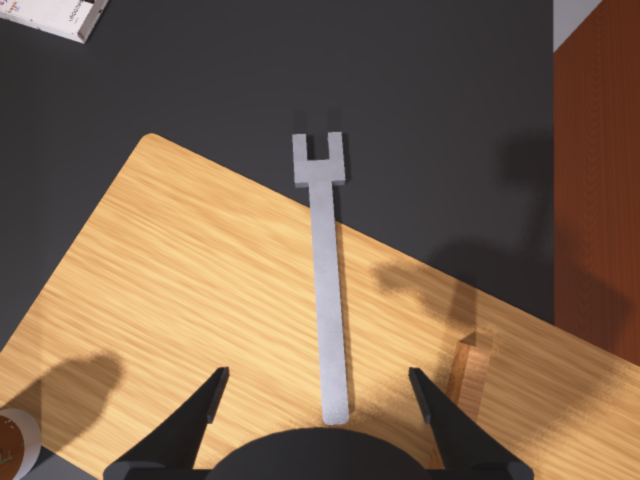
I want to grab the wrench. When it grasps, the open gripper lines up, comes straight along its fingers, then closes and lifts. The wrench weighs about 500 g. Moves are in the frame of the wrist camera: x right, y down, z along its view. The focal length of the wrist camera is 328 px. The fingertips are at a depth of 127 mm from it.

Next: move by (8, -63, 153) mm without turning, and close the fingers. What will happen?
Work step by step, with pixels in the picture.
Open fingertips: (288, 225) and (369, 225)
Their height above the table: 9 mm
Way in: clear.
The fingers overlap it by 4 mm from their tips.
Width at the pads: 19 mm
Once gripped, the pads press on it head-on.
Weight: about 500 g
Center of mass: (324, 254)
The pads can hold that.
Answer: It's held firmly, and lifts cleanly.
